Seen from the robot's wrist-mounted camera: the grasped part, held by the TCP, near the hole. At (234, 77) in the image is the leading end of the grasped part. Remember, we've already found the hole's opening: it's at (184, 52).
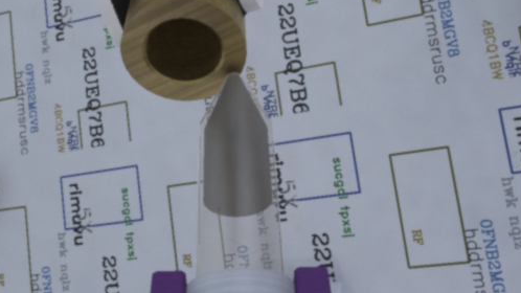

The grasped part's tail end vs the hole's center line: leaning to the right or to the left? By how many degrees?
1° right
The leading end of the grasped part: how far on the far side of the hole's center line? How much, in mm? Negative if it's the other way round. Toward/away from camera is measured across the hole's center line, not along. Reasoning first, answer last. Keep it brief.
Leading end at (234, 77), hole at (184, 52)
Gap along the axis ≈ 1.1 mm
Pushed straight in, it lands at (234, 75)
Its miss has a component of 20.5 px further from the camera
Scale that way ≈ 3.18 px/mm
Offset = 20.5 / 3.18 = 6.4 mm
Answer: 6.4
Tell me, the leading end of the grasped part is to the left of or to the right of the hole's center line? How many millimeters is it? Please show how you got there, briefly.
Leading end at (234, 77), hole at (184, 52)
Gap along the axis ≈ 1.1 mm
Pushed straight in, it lands at (234, 75)
Its miss has a component of 51.0 px to the right
Scale that way ≈ 3.97 px/mm
Offset = 51.0 / 3.97 = 12.8 mm
Answer: 12.8 mm right
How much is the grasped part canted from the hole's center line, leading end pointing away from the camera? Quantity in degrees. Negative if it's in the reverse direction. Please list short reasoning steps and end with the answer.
If it were straight, the grasped part would be seen about 38° from end-on
It's seen about 50° from end-on
Its tail end leans 50 - 38 = 12° further from the camera, so its leading end points nearer to the camera
Answer: -12
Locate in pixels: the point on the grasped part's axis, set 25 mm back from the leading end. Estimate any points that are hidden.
(236, 161)
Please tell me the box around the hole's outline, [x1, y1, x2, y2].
[145, 20, 221, 82]
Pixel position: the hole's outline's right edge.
(222, 54)
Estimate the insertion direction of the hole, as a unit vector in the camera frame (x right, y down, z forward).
[-0.03, -0.63, 0.77]
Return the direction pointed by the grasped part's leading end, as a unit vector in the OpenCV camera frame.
[-0.03, -0.78, 0.63]
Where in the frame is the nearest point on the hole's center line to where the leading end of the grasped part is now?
(183, 55)
